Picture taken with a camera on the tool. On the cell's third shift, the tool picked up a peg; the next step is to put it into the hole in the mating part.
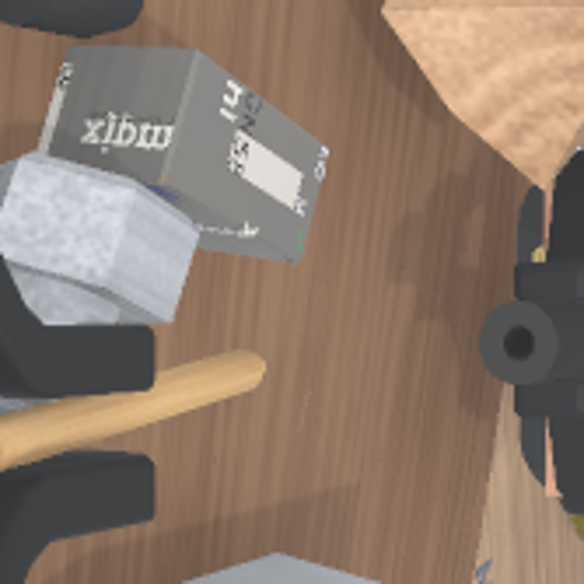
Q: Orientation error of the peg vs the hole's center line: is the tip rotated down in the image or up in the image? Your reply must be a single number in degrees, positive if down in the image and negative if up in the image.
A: -6

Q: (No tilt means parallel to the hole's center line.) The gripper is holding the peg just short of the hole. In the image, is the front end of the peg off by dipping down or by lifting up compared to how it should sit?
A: up

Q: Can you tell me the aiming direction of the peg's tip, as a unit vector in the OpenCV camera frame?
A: [0.54, -0.16, 0.82]

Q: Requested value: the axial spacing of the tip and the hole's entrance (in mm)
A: 68 mm

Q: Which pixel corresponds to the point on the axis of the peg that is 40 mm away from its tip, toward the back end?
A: (51, 428)

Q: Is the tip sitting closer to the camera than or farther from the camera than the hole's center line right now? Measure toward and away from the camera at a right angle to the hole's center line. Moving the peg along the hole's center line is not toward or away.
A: farther

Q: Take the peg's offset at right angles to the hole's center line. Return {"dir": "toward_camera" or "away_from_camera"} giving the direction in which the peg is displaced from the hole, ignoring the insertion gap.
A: {"dir": "away_from_camera"}

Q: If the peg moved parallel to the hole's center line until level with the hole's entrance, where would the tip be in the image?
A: (461, 344)

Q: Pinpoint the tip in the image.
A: (257, 365)

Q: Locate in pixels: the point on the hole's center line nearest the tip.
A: (330, 363)

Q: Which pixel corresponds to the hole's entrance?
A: (517, 343)

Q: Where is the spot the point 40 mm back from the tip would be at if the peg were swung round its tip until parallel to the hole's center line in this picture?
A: (49, 386)

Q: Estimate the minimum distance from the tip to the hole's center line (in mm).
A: 11 mm
